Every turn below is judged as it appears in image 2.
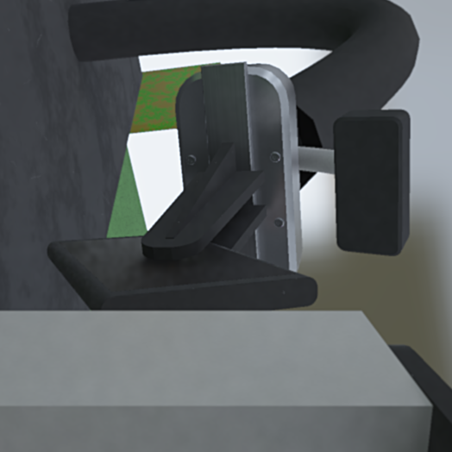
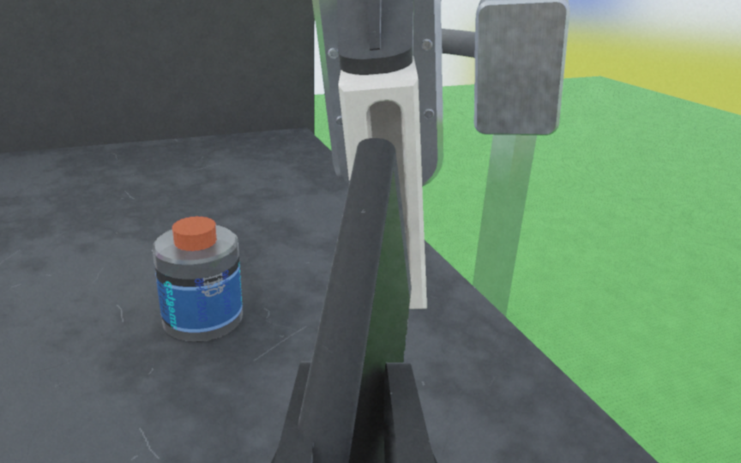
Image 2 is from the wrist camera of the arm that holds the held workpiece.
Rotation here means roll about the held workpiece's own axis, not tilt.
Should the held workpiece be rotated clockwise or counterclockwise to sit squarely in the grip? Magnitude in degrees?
8° clockwise

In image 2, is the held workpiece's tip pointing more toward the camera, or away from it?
away
